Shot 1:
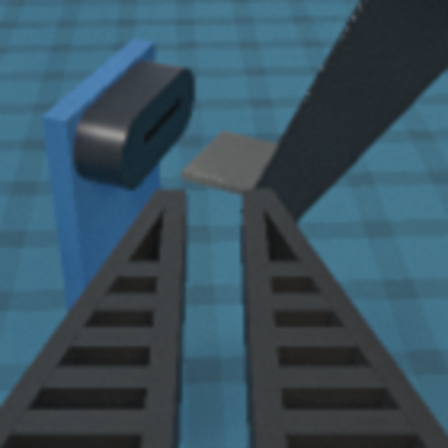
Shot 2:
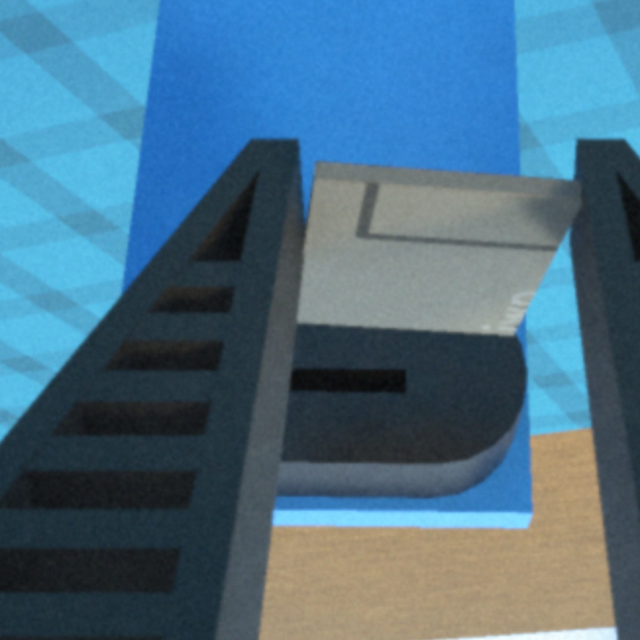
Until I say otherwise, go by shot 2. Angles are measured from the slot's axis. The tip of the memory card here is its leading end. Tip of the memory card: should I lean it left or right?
Right.
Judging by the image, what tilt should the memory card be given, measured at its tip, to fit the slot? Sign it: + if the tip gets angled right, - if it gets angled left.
6°
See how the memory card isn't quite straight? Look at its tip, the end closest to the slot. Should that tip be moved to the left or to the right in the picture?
Right
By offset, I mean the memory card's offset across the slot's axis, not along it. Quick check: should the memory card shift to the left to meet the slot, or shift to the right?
It should shift to the left.
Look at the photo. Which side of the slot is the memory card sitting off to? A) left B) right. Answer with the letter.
B
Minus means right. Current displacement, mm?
-11.8 mm
